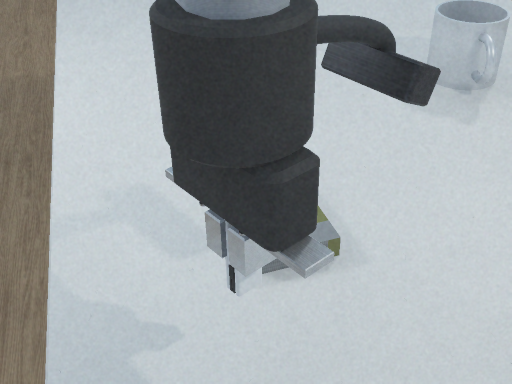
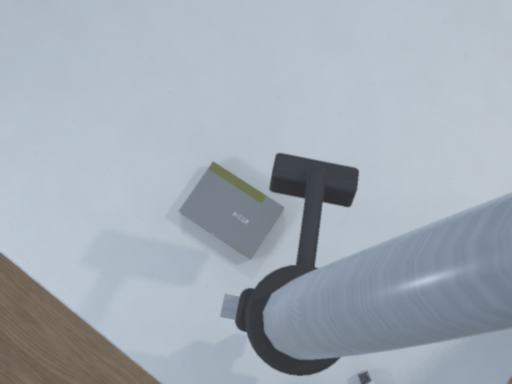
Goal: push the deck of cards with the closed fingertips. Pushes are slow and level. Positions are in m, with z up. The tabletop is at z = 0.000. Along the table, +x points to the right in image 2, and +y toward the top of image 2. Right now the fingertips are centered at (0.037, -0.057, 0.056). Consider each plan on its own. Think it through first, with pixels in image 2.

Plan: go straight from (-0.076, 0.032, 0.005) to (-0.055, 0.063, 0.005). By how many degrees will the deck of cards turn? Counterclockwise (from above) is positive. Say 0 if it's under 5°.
Center of mass: (231, 210)
Path: (175, 231) to (196, 201)
Looking along the push, its line passes 0.037 m left of the center of mass.
Pushing on the left turns it clockwise.
Answer: -24

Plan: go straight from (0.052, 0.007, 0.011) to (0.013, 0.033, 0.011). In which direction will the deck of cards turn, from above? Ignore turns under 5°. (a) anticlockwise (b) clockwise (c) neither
Center of mass: (231, 210)
Path: (298, 253) to (261, 229)
The line of the push goes through the center of mass.
That leaves almost no lever to turn it.
Answer: c

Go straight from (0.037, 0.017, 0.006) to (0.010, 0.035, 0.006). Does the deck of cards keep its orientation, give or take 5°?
Center of mass: (231, 210)
Path: (284, 245) to (257, 228)
The line of the push goes through the center of mass.
That leaves almost no lever to turn it.
Answer: Yes

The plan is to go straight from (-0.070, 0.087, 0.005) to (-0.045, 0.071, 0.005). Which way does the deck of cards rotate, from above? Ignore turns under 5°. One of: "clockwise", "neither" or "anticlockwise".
Center of mass: (231, 210)
Path: (182, 178) to (205, 194)
The line of the push goes through the center of mass.
That leaves almost no lever to turn it.
Answer: neither

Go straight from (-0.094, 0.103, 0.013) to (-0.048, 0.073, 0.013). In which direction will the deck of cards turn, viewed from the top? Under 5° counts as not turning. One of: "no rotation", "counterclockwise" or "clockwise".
Center of mass: (231, 210)
Path: (159, 162) to (202, 190)
The line of the push goes through the center of mass.
That leaves almost no lever to turn it.
Answer: no rotation
